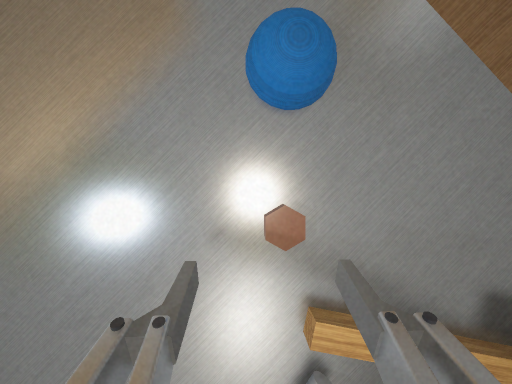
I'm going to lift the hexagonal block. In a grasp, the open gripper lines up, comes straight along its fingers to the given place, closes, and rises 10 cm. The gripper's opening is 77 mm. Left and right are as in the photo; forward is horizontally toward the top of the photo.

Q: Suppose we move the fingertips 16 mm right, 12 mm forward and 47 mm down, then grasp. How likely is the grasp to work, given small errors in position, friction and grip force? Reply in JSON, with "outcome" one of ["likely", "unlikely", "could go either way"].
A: {"outcome": "could go either way"}
